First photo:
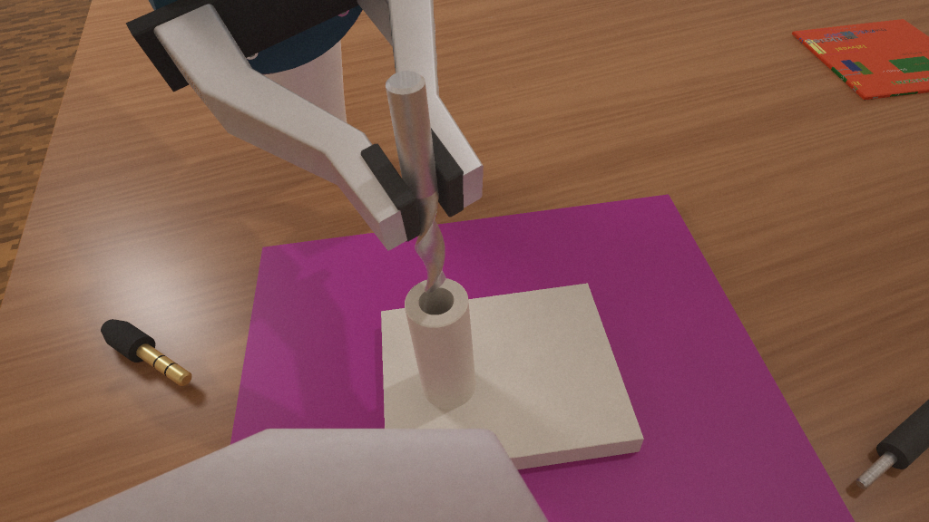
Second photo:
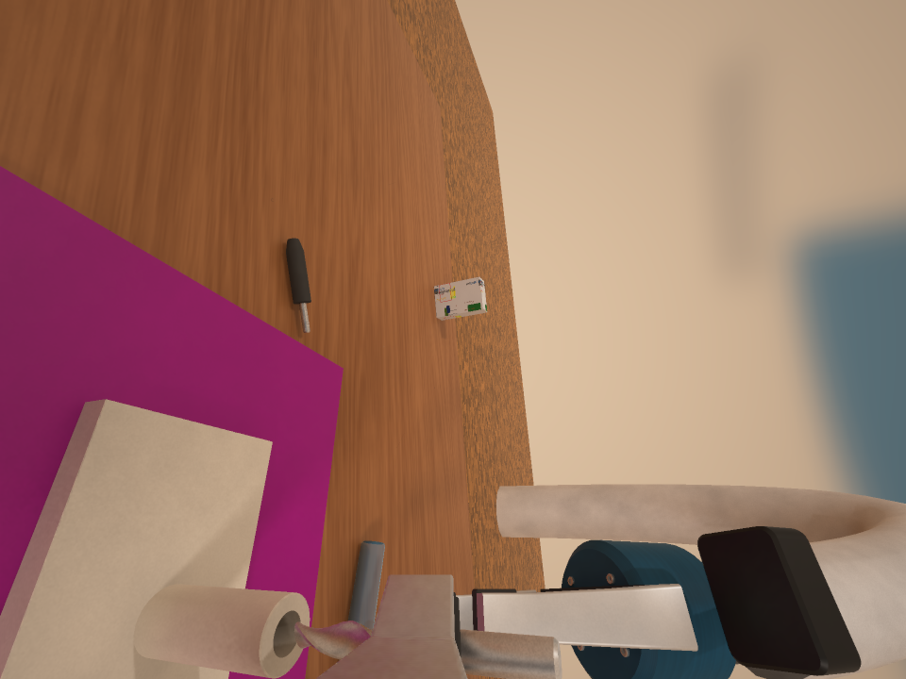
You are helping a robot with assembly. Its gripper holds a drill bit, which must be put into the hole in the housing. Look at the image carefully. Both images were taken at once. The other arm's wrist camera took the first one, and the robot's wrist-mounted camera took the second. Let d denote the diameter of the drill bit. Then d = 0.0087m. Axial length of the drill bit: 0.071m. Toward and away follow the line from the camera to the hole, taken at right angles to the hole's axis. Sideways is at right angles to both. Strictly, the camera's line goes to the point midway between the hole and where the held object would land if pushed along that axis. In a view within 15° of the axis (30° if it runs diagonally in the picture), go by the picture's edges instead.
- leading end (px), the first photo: [435, 283]
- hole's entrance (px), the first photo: [436, 301]
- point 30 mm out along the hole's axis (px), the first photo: [425, 232]
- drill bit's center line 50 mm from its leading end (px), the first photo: [416, 155]
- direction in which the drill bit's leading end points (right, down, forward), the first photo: [0.05, 0.65, 0.76]
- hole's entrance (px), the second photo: [287, 633]
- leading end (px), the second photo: [300, 635]
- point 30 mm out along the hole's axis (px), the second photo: [378, 644]
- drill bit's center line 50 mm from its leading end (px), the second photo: [472, 652]
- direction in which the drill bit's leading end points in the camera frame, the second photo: [-0.95, 0.13, 0.29]
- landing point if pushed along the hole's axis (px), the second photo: [283, 633]
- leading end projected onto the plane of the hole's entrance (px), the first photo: [437, 296]
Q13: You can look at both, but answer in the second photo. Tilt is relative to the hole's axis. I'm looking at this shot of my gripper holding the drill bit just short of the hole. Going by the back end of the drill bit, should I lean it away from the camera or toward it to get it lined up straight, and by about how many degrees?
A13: Toward the camera, 2°
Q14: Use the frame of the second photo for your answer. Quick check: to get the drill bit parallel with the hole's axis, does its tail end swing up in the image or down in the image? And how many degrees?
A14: down, 1 degree
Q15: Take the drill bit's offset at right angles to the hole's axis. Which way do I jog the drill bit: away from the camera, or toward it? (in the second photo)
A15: away
